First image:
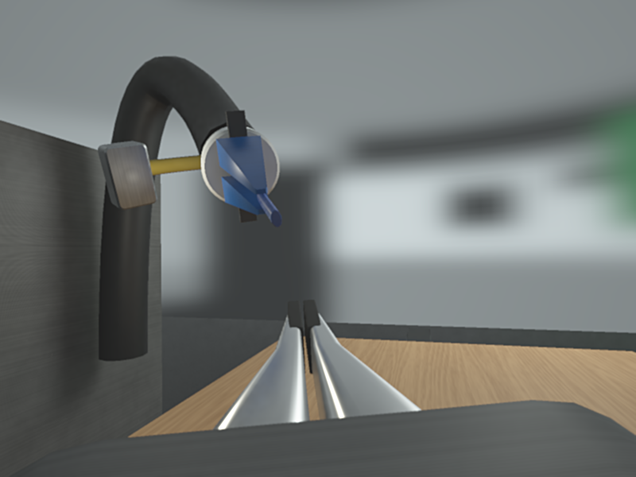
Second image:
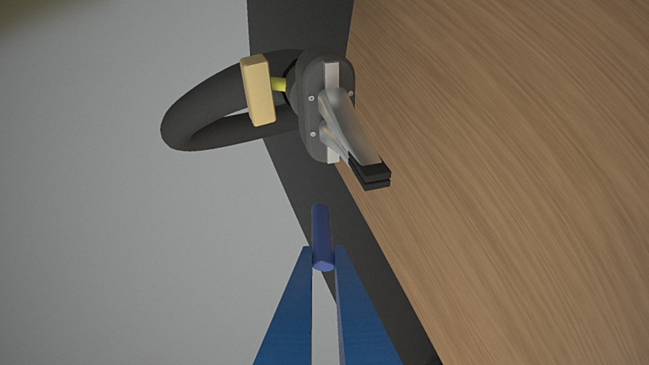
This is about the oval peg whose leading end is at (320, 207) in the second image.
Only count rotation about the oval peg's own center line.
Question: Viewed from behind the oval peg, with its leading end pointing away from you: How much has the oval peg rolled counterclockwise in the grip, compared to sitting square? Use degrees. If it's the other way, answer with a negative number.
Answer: -7
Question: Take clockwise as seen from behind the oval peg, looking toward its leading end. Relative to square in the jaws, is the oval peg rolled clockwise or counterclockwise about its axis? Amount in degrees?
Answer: 7° clockwise
